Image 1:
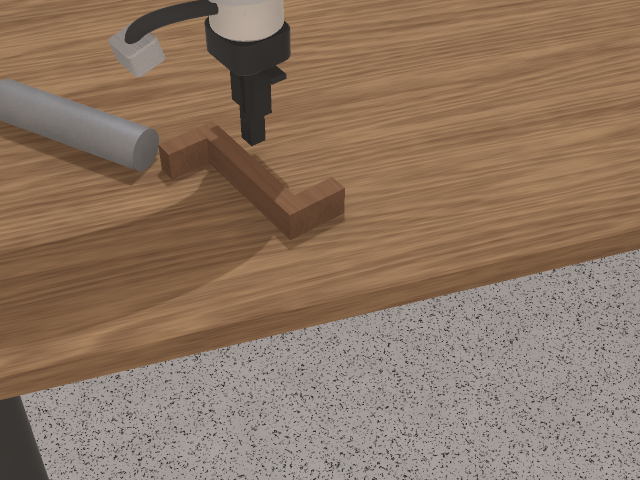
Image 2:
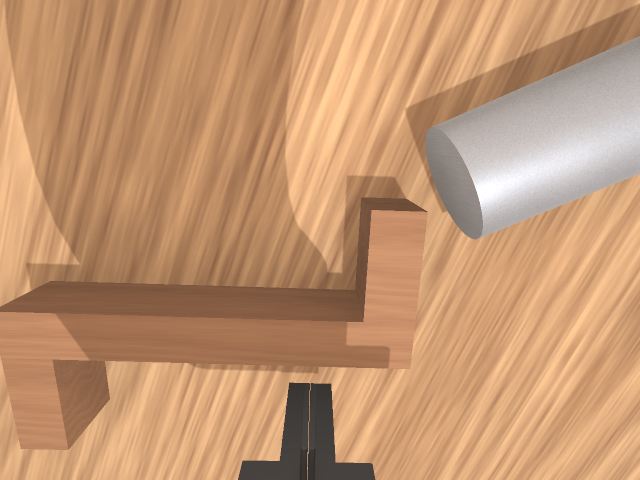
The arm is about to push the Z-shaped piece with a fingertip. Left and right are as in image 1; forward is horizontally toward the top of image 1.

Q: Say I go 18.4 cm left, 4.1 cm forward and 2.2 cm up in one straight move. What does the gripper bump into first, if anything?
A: The Z-shaped piece
